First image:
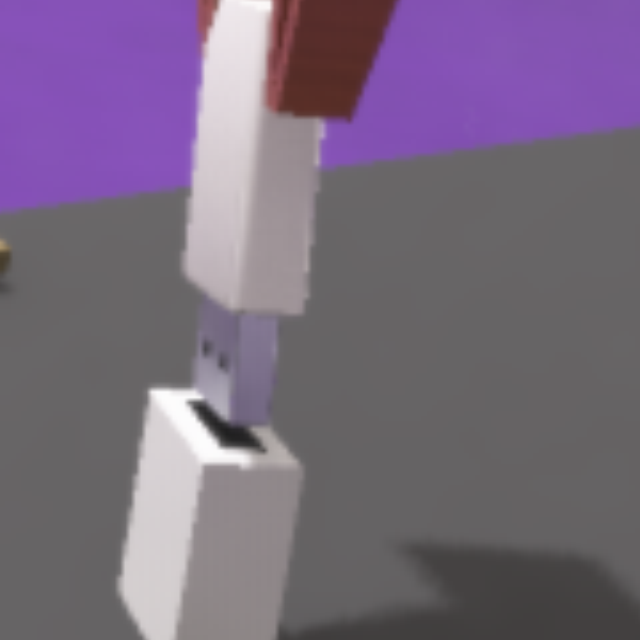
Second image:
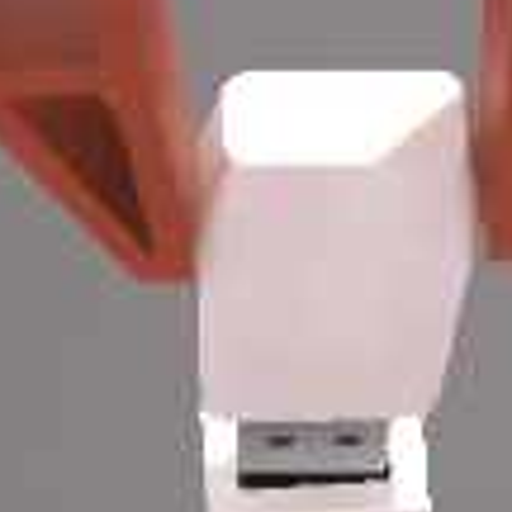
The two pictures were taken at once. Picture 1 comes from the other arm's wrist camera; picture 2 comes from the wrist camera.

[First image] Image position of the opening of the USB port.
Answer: [225, 425]
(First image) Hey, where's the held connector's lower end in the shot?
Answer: [230, 408]
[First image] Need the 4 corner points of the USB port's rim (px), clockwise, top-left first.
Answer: [182, 399], [228, 403], [269, 452], [220, 449]
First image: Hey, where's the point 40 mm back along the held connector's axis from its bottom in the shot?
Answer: [267, 32]
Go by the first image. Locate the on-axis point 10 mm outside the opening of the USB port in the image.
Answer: [239, 335]
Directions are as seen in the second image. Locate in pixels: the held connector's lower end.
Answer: [309, 448]
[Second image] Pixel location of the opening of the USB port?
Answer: [313, 456]
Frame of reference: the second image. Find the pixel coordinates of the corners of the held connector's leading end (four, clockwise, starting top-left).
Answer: [235, 425], [380, 422], [384, 471], [236, 474]
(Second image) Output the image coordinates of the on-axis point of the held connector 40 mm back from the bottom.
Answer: [342, 149]
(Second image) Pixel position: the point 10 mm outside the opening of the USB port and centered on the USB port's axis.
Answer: [307, 402]
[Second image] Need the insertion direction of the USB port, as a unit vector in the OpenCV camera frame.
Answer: [0.06, 0.38, 0.92]
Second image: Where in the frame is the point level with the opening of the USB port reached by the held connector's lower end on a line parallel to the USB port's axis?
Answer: [310, 458]
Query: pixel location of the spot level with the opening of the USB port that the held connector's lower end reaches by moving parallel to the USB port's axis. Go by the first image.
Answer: [227, 426]
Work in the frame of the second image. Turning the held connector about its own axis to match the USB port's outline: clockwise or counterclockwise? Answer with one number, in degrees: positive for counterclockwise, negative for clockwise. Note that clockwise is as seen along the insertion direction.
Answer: 1
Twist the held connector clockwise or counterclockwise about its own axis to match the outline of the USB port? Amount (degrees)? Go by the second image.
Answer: Counterclockwise, 1 degree
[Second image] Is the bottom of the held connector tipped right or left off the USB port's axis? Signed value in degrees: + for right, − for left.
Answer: -6
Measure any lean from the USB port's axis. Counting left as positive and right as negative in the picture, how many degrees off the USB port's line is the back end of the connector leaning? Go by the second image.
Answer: -6°
